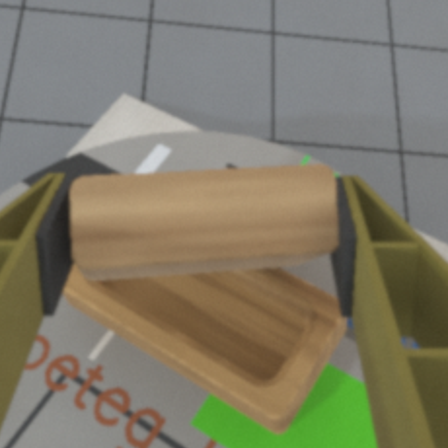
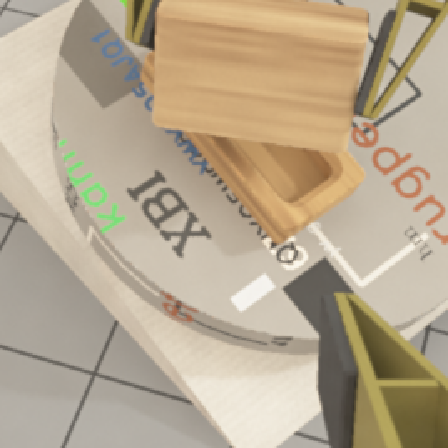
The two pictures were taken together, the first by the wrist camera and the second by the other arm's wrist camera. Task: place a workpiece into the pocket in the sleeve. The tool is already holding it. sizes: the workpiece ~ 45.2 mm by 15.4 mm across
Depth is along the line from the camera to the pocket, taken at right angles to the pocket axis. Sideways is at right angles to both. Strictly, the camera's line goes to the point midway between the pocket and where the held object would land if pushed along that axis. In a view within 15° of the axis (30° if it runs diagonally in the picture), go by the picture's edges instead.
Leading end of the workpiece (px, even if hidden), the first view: (194, 234)
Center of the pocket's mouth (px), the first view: (196, 292)
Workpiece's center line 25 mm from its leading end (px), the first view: (206, 218)
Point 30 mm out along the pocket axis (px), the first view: (169, 215)
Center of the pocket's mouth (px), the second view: (255, 115)
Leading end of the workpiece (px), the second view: (252, 122)
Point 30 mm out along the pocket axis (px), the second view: (287, 51)
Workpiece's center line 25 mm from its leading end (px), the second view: (262, 28)
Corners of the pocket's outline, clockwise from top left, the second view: (172, 62), (223, 32), (339, 169), (290, 204)
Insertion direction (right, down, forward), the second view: [-0.18, 0.38, 0.91]
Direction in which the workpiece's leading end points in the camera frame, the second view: [-0.06, 0.76, 0.65]
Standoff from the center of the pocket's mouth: 10 mm
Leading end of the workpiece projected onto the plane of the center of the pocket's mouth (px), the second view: (243, 140)
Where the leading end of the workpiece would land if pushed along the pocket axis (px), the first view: (201, 257)

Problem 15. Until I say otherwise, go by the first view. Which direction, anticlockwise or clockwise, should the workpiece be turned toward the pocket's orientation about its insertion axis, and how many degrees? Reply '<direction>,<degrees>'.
clockwise,38

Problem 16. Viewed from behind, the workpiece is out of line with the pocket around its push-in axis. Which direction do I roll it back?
Clockwise

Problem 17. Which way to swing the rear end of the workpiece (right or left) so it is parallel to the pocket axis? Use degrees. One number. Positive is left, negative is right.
6

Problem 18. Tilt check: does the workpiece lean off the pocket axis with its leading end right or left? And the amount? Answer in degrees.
Left, 6°

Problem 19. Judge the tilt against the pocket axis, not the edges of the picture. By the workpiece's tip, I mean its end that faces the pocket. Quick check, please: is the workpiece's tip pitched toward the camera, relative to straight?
No

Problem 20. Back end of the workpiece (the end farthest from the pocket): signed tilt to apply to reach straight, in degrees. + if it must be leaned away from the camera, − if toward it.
27°

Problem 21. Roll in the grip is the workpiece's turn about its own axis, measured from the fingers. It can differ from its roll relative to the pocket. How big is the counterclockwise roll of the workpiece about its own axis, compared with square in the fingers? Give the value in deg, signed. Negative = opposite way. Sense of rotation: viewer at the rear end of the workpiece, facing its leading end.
5

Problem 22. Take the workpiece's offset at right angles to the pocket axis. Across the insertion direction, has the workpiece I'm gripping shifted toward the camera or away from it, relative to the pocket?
It has shifted away from the camera.

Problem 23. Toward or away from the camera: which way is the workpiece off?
Away from the camera

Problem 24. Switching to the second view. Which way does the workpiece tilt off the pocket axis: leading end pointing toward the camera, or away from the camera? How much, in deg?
Toward, 23°

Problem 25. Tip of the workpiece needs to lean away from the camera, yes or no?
Yes
